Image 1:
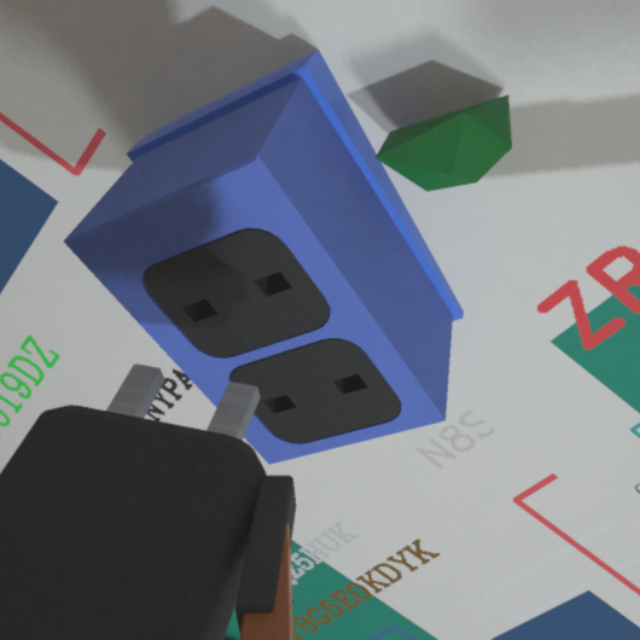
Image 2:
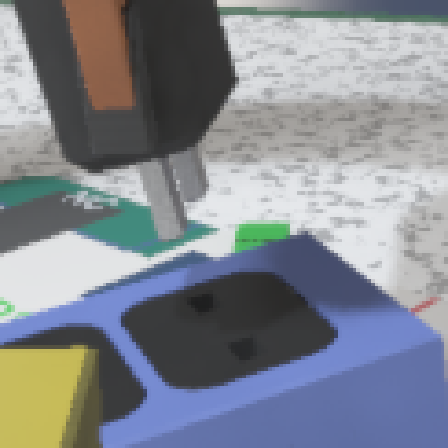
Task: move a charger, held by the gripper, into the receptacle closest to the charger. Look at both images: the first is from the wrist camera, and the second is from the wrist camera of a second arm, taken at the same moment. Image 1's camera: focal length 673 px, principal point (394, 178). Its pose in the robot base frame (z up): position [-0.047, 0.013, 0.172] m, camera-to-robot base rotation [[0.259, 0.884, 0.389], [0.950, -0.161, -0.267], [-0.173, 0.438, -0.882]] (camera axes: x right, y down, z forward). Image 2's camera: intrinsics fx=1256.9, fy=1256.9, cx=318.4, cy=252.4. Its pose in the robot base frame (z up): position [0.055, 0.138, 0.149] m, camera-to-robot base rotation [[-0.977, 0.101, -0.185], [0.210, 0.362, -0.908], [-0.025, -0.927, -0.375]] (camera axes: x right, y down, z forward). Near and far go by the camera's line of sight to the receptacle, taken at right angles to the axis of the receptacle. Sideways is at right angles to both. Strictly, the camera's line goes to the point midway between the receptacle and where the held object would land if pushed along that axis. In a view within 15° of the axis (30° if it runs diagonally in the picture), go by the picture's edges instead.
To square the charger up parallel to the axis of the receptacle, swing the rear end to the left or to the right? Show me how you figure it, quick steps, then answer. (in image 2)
Leading end at (187, 215)
20 mm back along its center line: (154, 108)
If it were straight, that would be at (167, 109)
The difference has a component of 12.7 px to the left
At about 5.82 px/mm, that's 12.7 / 5.82 = 2.2 mm
Its rear end leans asin(2.2 / 20) = 6° that way, so its leading end points to the right
Answer: right
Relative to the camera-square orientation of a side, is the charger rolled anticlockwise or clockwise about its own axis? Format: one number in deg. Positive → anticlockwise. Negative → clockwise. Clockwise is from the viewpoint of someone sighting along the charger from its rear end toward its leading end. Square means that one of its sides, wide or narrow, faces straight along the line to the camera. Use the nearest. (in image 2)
-15
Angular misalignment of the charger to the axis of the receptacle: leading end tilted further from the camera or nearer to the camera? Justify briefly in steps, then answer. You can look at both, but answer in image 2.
If it were straight, the charger would be seen about 68° from end-on
It's seen about 75° from end-on
Its rear end leans 75 - 68 = 7° further from the camera, so its leading end points nearer to the camera
Answer: nearer
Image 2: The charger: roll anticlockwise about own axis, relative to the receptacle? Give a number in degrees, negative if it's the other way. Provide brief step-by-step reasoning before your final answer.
Across its leading end, its midline runs from (176, 217) to (197, 212)
Matched to the receptacle, that would run from (176, 219) to (197, 211)
So it's rolled about 28° clockwise
Answer: -28
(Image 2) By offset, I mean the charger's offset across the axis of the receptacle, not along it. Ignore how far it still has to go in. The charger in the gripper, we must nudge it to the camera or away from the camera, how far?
To the camera, 2.6 mm.
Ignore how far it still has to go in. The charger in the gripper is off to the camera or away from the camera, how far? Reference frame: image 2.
Away from the camera, 2.6 mm.
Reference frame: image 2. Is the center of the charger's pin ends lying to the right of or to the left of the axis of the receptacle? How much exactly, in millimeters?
3.2 mm left
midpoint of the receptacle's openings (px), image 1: (235, 297)
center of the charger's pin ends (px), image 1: (197, 378)
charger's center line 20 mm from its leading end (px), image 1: (152, 467)
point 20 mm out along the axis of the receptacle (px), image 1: (205, 361)
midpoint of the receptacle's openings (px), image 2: (225, 324)
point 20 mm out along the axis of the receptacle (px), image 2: (207, 225)
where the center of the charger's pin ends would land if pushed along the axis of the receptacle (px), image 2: (207, 321)
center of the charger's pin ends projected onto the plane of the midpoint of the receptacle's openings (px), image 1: (230, 308)
